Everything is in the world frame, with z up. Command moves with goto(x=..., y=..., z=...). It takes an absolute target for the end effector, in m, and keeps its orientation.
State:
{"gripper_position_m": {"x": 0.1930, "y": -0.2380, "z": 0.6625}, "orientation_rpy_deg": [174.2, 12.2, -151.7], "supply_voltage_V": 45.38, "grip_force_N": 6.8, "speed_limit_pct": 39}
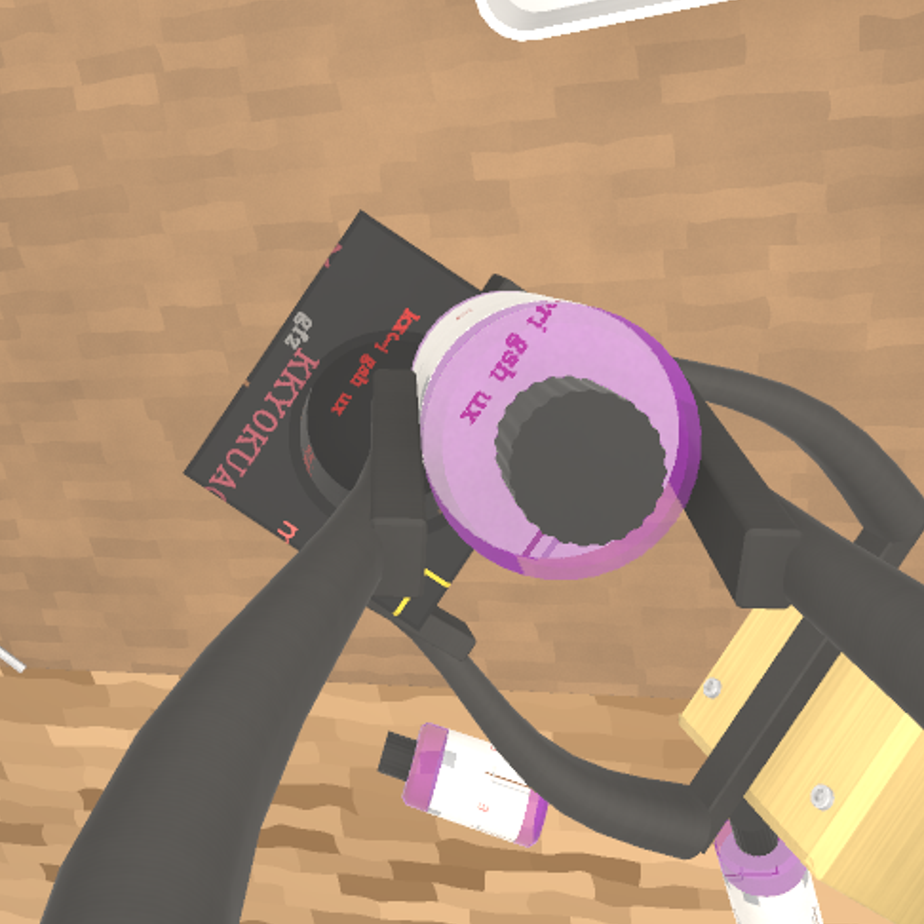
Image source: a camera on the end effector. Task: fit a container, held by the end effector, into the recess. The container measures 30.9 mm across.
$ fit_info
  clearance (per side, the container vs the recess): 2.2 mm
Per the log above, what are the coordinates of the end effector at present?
{"x": 0.1930, "y": -0.2380, "z": 0.6625}
